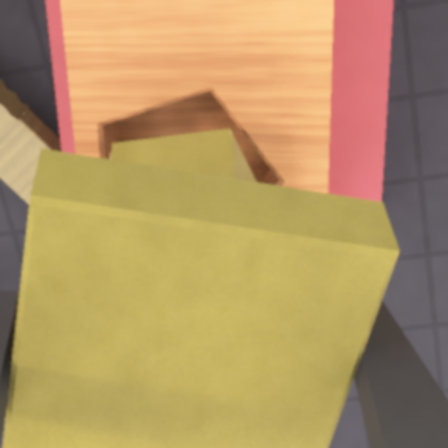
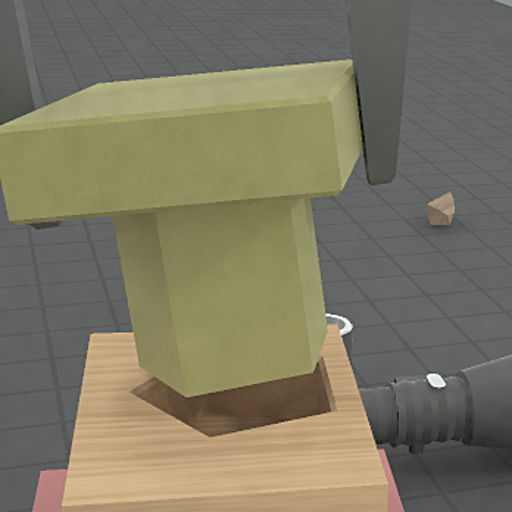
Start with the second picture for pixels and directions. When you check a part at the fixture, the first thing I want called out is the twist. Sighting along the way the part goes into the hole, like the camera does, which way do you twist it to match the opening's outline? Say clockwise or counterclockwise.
counterclockwise

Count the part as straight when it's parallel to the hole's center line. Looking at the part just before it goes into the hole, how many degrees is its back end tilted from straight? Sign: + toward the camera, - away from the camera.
-5°

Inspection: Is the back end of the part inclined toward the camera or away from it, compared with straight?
The back end is inclined 5° away from the camera.

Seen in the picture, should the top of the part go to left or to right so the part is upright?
right

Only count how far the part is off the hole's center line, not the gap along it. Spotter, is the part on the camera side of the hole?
No

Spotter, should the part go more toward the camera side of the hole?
Yes

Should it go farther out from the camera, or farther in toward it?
Farther in toward the camera, 3.8 mm.
